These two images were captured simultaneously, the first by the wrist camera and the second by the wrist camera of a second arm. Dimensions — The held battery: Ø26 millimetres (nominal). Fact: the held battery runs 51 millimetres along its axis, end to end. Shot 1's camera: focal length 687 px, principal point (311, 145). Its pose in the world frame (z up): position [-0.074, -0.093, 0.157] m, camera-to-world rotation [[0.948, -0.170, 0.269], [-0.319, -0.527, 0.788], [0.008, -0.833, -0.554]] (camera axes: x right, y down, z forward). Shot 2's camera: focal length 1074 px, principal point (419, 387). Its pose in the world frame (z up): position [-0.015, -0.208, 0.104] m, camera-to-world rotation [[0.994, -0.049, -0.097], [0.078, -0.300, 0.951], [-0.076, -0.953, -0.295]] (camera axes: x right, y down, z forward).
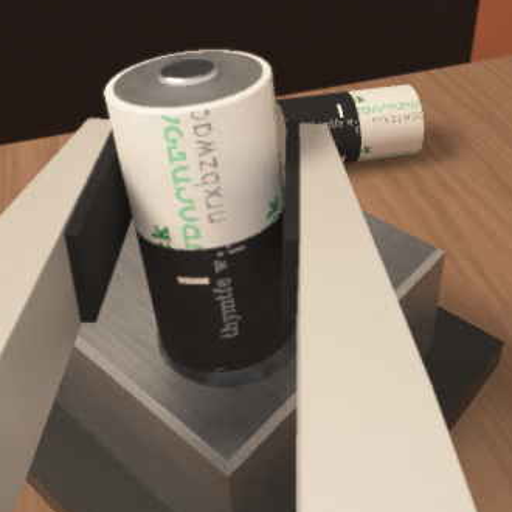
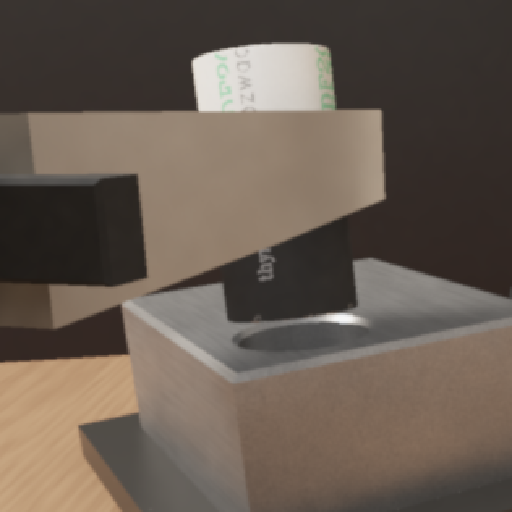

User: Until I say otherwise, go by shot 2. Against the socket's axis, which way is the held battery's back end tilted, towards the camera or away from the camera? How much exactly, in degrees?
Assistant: 8° away
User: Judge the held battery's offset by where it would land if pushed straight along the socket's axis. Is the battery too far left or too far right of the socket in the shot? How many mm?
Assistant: Left, 2 mm
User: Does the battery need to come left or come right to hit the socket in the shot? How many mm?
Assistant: Right, 2 mm
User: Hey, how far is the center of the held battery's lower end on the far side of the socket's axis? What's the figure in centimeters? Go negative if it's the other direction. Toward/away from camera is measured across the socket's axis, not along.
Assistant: -0.3
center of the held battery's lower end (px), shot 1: (229, 322)
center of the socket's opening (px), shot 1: (232, 325)
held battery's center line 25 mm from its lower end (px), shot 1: (210, 211)
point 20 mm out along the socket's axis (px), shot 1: (225, 249)
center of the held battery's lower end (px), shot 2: (293, 314)
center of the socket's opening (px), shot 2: (304, 332)
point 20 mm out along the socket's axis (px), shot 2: (293, 234)
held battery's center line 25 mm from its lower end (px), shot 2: (277, 187)
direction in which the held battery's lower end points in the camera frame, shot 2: [0.10, 0.98, 0.16]
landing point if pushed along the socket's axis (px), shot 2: (296, 336)
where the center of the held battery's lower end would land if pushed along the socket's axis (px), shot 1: (230, 338)
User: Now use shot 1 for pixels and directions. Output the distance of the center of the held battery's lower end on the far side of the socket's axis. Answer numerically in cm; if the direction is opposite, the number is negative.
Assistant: -0.3
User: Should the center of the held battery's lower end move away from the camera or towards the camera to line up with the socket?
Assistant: away
